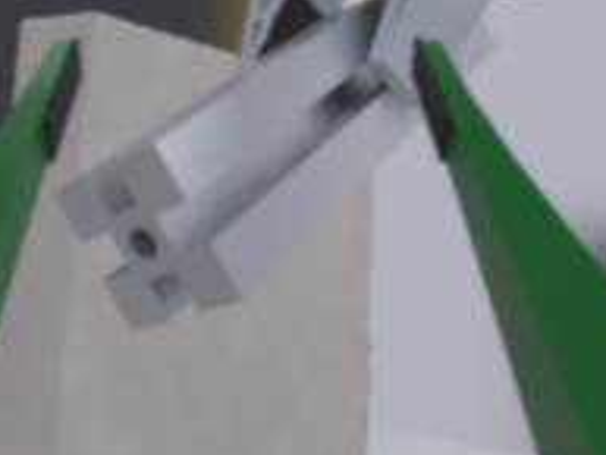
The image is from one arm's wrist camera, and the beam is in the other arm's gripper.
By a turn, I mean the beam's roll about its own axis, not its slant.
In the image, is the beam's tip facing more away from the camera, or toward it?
Toward

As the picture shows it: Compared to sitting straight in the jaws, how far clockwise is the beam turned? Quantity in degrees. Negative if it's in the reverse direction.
-13

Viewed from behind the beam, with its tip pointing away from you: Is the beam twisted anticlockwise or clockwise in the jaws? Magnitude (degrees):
13 degrees clockwise

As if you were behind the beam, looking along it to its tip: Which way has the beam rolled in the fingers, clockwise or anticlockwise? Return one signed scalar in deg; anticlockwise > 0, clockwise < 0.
-13
